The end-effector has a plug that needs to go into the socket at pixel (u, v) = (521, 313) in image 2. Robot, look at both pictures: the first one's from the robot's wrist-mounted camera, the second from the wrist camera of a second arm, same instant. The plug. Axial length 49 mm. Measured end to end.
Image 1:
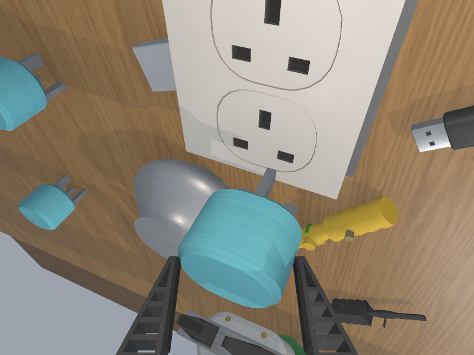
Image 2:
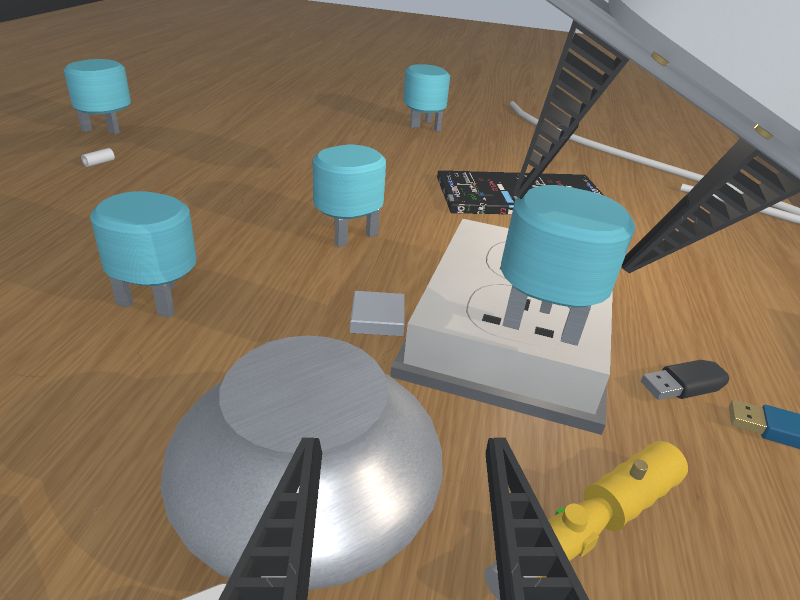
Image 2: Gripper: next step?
Shift the plug 9 mm to the left and 18 mm further from the camera. Then push it straight in.
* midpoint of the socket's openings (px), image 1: [263, 134]
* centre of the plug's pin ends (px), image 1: [270, 185]
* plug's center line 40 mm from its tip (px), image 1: [234, 261]
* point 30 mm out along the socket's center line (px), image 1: [234, 180]
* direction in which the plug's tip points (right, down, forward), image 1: [0.40, -0.69, 0.60]
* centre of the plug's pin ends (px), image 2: [543, 319]
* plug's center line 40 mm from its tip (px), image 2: [569, 229]
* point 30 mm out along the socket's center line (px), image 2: [535, 252]
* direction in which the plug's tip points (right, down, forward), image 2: [-0.09, 0.80, 0.59]
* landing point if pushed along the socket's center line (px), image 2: [536, 342]
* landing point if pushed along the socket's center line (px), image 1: [279, 168]

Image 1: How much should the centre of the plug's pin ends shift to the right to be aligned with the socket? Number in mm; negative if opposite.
-14

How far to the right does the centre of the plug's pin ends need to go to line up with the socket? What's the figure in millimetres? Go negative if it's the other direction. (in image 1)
-14
